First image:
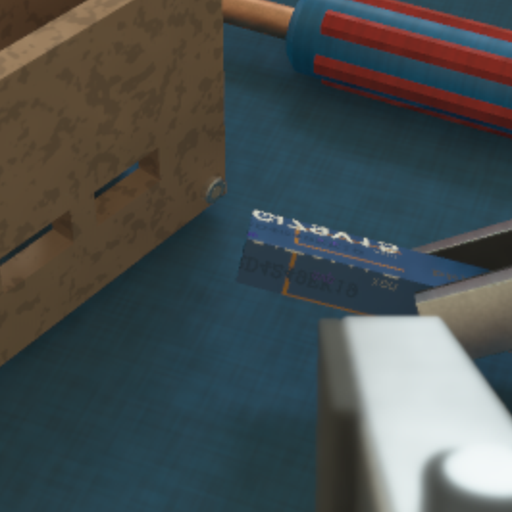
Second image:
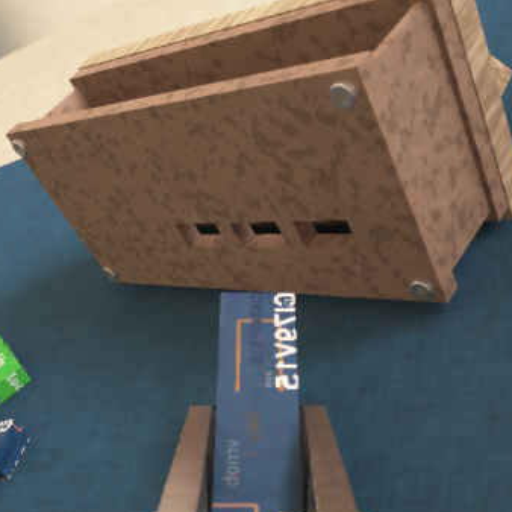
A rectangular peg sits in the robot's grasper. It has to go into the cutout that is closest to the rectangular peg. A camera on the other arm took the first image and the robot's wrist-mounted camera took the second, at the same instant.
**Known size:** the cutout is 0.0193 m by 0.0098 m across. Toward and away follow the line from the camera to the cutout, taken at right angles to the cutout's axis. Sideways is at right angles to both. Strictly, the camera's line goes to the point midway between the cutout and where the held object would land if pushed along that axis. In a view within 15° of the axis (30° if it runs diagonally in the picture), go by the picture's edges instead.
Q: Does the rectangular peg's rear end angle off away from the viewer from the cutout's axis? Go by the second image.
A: no

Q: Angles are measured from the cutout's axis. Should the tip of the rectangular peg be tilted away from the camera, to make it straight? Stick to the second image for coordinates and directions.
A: No

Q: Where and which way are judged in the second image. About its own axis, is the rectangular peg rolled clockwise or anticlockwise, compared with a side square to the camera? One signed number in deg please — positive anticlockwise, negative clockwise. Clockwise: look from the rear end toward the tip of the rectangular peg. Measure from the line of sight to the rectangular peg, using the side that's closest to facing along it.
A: 0.0

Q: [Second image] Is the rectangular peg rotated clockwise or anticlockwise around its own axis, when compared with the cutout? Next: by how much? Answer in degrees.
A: clockwise, 29.4°

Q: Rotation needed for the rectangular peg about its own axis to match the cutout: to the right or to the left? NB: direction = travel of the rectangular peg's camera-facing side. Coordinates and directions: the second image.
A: left

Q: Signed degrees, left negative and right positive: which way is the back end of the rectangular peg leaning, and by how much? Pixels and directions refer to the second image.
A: +27.3°

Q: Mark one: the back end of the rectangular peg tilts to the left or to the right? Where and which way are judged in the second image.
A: right

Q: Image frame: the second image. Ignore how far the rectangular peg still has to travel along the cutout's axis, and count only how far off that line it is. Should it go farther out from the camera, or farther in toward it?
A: Farther out from the camera, 2.4 mm.

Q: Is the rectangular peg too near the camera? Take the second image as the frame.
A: Yes

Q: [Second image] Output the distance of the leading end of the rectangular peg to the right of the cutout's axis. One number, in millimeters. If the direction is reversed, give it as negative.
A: -2.8

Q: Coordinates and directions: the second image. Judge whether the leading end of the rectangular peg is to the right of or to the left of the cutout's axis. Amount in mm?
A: left, 2.8 mm
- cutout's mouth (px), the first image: (128, 186)
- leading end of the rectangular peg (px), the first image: (244, 244)
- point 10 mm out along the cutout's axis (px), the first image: (161, 207)
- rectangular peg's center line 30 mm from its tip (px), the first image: (390, 282)
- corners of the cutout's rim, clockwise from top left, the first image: (93, 192), (158, 147), (160, 180), (97, 226)
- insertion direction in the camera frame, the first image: [-0.75, -0.41, 0.52]
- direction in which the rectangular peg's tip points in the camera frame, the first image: [-0.97, -0.25, 0.02]
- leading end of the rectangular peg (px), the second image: (257, 305)
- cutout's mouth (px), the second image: (325, 234)
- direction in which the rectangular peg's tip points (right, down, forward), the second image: [0.00, -0.81, 0.59]
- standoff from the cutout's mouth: 33.1 mm
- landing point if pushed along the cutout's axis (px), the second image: (320, 224)
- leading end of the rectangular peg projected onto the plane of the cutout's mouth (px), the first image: (127, 173)
